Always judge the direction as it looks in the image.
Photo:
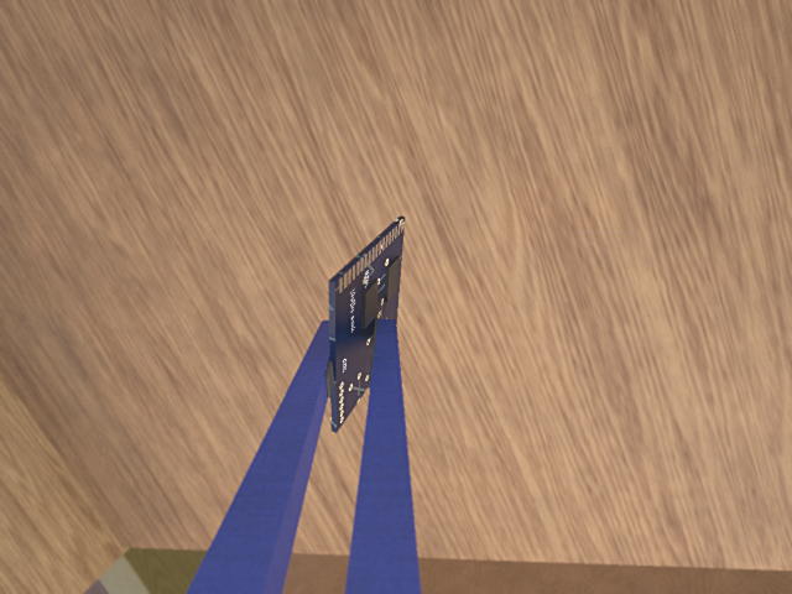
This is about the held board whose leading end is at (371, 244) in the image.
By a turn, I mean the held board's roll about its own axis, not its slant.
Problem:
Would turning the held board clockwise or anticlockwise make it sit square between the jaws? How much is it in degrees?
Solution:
22° anticlockwise
